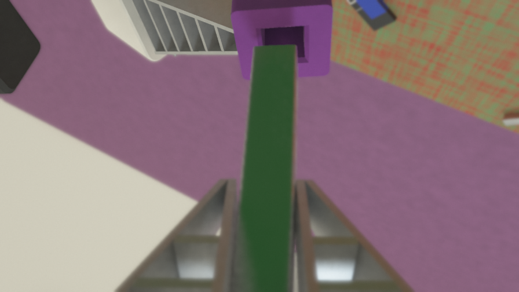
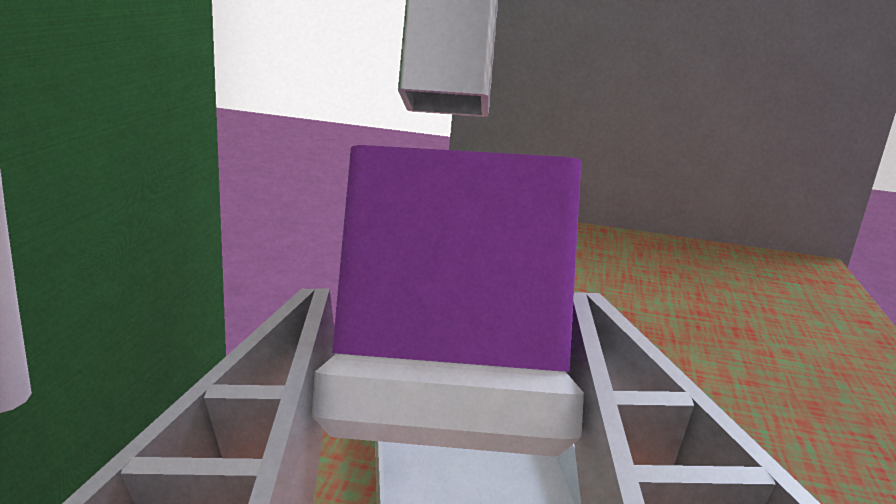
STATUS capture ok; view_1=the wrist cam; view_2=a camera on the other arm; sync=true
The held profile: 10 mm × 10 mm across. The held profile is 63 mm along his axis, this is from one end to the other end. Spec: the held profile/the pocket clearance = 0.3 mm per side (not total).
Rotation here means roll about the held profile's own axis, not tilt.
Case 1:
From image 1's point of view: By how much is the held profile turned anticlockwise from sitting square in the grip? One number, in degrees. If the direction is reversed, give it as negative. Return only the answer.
6
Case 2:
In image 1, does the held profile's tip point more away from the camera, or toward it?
Away
